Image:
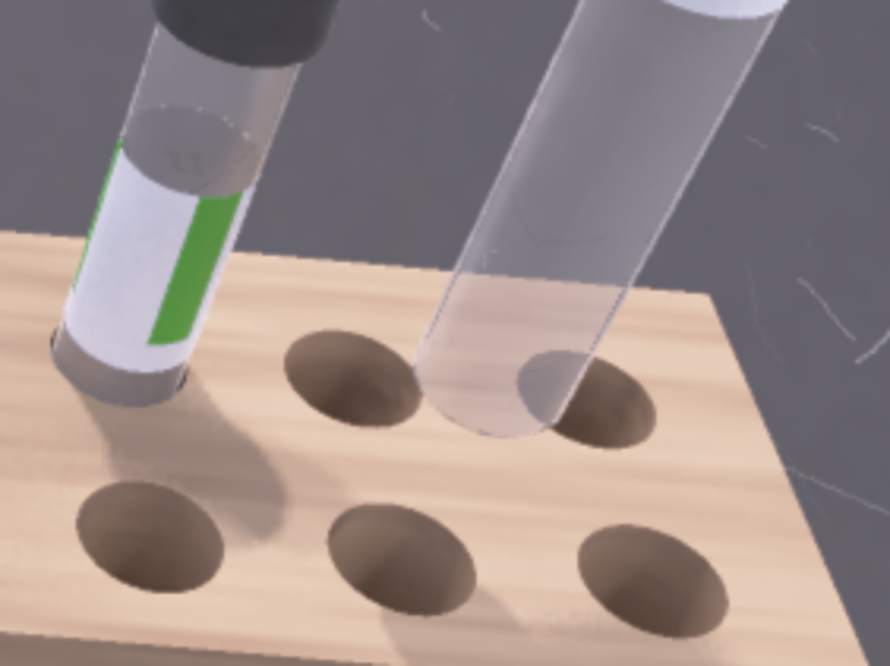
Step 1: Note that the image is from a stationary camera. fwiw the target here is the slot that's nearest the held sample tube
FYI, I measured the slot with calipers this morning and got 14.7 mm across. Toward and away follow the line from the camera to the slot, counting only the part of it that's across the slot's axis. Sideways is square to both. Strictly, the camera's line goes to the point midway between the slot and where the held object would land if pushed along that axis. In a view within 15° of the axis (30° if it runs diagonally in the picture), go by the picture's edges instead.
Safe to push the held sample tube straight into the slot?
Yes. It's lined up and straight, so slide it straight in.
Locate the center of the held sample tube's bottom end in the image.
[484, 389]
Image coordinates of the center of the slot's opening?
[401, 558]
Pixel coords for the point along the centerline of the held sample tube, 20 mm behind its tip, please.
[565, 228]
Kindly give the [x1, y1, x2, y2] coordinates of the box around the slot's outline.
[327, 502, 476, 616]
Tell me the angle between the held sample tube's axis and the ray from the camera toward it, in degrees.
50
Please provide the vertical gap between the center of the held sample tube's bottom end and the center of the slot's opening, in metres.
0.0240
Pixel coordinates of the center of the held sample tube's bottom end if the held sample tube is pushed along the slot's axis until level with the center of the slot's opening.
[398, 557]
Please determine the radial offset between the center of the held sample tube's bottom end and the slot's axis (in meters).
0.0003
